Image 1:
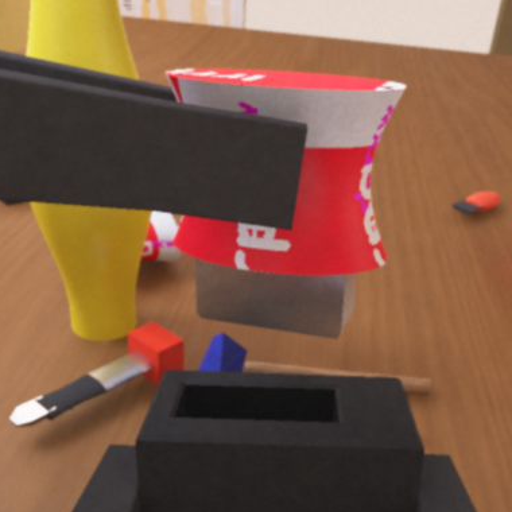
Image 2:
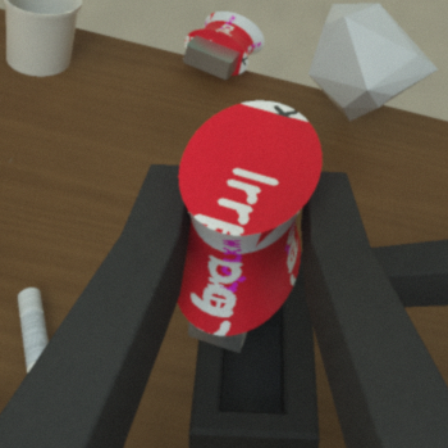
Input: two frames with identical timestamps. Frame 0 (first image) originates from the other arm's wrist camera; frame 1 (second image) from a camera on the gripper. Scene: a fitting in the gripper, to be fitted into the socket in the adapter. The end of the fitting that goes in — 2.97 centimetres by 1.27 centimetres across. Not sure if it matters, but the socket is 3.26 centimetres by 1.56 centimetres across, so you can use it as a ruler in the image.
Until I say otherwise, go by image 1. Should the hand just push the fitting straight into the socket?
No. Tilt the fitting's rear end 4° away from the camera, pivoting on its leading end. Turn it 15° counterclockwise, as seen from its rear end. Move the fitting 3 mm left and 6 mm towards the camera. Then guide it straight in.

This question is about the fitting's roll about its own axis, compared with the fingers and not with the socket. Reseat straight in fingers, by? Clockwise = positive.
-15°

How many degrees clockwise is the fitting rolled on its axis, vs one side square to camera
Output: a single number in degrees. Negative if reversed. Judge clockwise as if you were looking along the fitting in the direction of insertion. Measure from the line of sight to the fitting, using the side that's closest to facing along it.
16
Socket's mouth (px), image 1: (258, 400)
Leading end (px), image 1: (275, 316)
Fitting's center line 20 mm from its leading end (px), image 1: (278, 221)
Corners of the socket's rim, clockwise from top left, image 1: (185, 381), (335, 386), (339, 420), (173, 415)
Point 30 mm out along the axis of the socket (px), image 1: (261, 258)
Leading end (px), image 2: (233, 296)
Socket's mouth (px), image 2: (253, 346)
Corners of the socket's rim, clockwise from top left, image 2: (227, 291), (282, 294), (284, 411), (219, 408)
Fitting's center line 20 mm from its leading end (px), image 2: (241, 241)
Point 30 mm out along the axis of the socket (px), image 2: (258, 271)
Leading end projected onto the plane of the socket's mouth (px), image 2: (232, 335)
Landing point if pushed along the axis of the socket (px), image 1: (273, 388)
